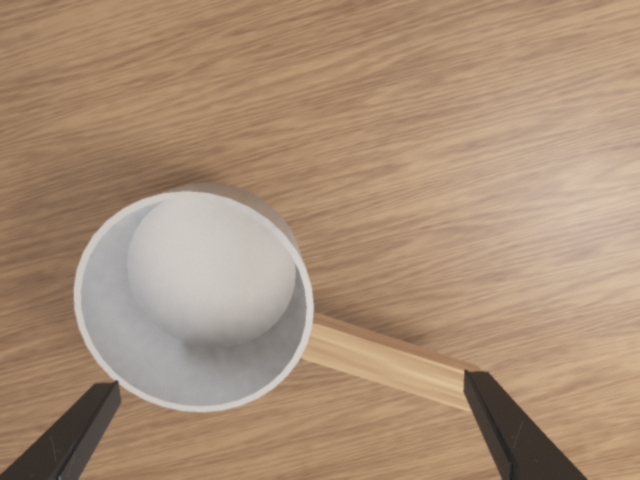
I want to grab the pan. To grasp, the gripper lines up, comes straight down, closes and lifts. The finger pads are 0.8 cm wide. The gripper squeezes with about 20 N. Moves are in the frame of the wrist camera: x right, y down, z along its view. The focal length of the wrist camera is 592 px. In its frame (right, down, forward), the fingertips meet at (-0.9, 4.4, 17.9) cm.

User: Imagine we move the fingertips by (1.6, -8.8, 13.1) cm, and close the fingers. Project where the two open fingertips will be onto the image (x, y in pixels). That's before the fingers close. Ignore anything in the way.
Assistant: (235, 160) and (433, 154)

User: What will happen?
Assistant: The fingers miss it, and close on air.
